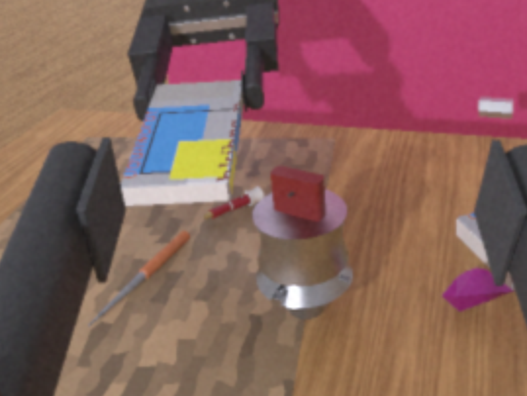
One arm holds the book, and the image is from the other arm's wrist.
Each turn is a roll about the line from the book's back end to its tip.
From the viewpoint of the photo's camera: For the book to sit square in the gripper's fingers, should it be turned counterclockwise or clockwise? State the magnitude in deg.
2° counterclockwise
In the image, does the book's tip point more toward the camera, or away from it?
toward
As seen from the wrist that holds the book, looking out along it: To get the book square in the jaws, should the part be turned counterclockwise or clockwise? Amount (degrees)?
2° clockwise
